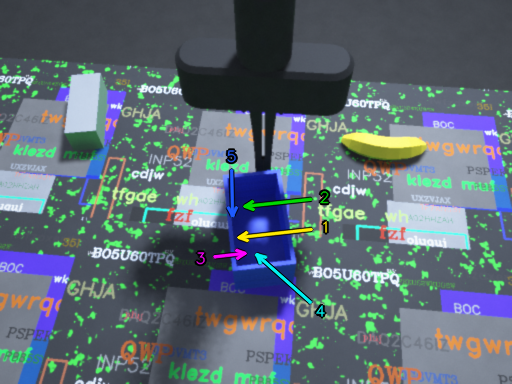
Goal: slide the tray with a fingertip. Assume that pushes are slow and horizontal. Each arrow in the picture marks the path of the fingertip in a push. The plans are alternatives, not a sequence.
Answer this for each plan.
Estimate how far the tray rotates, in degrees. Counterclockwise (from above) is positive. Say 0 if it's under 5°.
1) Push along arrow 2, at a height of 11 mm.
37
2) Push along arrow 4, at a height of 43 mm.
-14
